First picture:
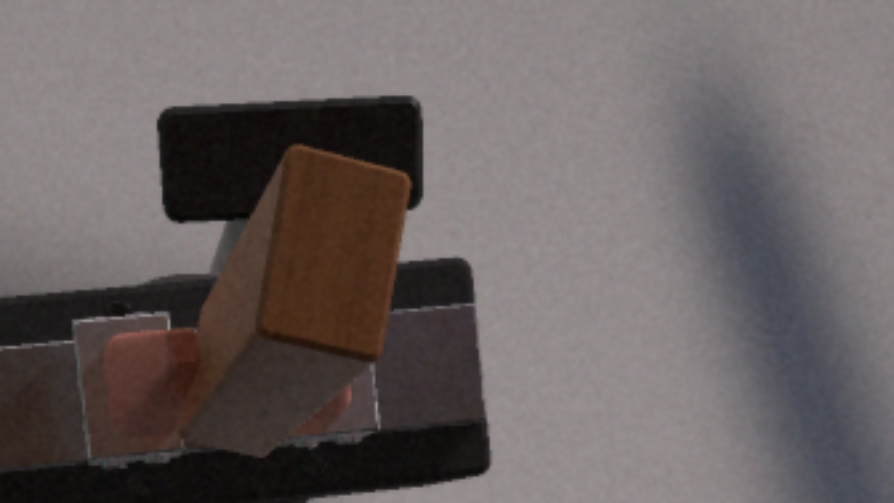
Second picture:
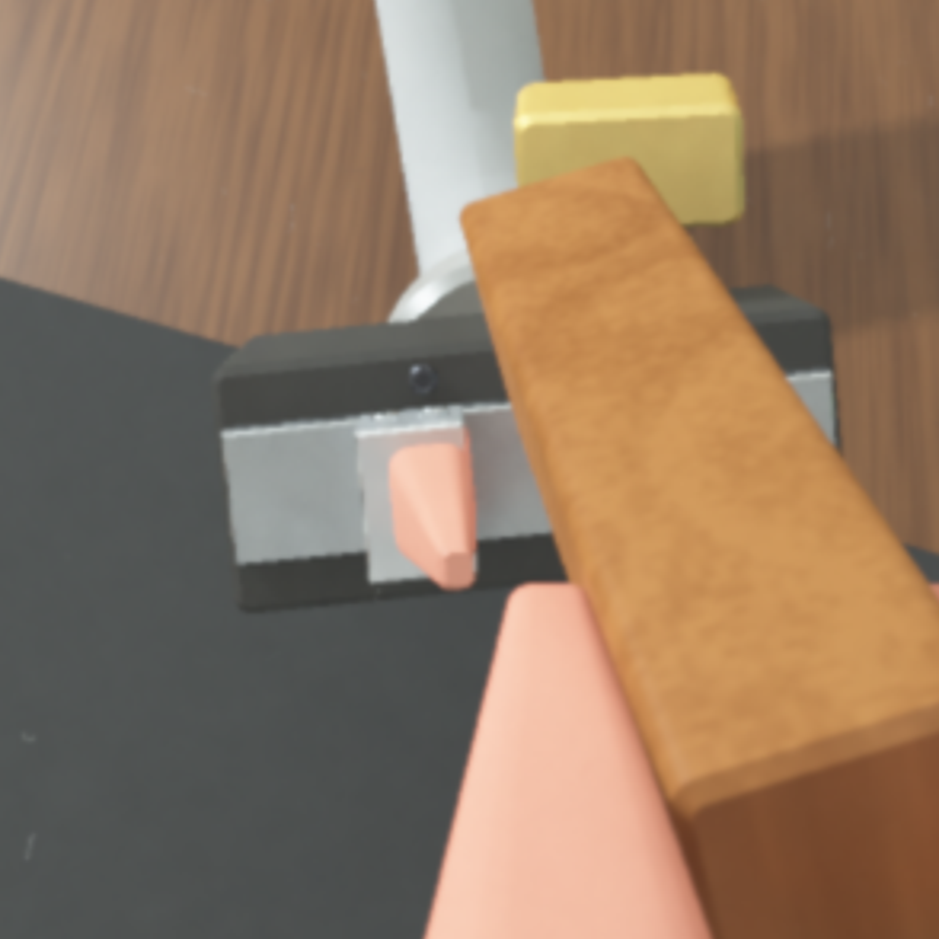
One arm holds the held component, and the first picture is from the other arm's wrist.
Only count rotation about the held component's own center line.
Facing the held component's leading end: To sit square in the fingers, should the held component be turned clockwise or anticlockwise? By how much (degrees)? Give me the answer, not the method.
17° anticlockwise
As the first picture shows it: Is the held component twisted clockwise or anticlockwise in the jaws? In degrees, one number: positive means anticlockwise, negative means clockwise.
-17
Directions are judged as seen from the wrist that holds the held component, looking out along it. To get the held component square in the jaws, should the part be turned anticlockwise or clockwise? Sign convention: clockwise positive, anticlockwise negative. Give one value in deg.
17
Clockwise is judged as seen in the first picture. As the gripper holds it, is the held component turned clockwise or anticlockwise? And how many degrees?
17° clockwise
